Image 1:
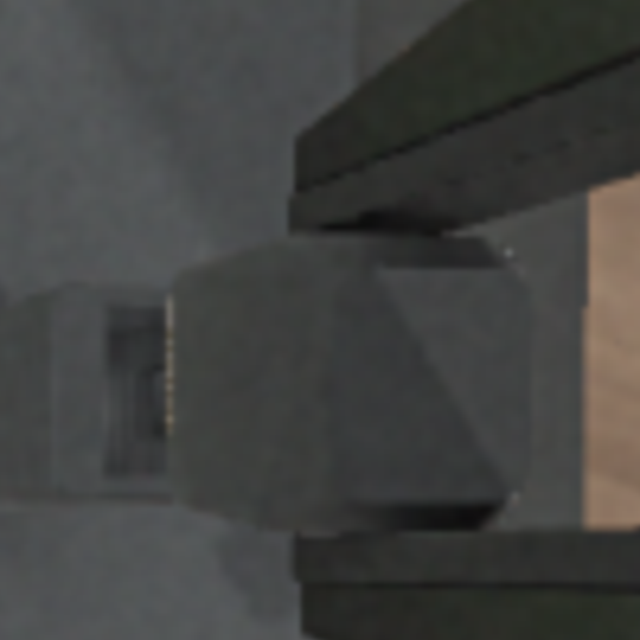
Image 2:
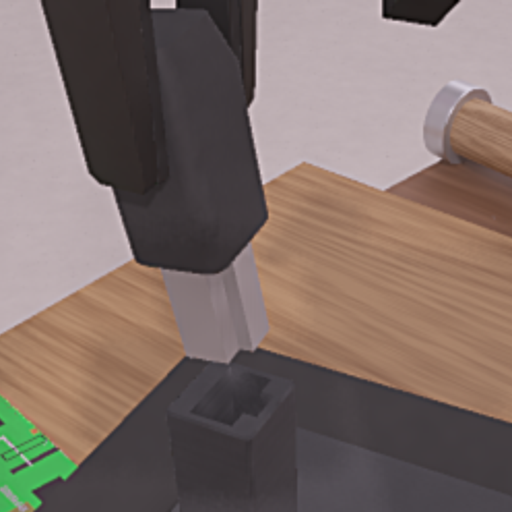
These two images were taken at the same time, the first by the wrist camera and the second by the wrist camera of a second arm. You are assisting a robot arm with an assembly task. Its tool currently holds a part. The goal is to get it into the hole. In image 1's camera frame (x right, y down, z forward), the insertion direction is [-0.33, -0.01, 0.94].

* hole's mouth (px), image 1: (151, 392)
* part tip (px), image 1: (215, 388)
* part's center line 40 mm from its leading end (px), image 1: (424, 385)
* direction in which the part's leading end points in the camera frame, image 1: [-0.21, -0.08, 0.97]
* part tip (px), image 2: (227, 336)
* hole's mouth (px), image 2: (231, 395)
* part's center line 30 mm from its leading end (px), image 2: (174, 127)
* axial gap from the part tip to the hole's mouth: 11.1 mm
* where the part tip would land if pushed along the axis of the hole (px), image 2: (232, 398)
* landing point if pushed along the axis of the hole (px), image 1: (157, 399)

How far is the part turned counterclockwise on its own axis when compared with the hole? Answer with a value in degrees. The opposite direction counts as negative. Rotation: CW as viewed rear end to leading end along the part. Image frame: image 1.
1

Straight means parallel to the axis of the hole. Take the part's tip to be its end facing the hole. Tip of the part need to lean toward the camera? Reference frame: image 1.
Yes

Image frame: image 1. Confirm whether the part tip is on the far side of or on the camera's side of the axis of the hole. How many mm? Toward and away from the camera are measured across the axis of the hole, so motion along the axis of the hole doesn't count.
far side, 0.3 mm

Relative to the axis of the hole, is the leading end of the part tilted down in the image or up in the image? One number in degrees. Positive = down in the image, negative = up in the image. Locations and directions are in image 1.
-3

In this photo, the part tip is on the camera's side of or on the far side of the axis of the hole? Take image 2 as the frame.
camera's side

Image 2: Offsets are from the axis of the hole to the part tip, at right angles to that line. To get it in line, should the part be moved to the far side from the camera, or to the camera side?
To the far side from the camera, 0.7 mm.

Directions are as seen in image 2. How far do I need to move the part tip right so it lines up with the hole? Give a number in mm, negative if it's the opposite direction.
-0.1
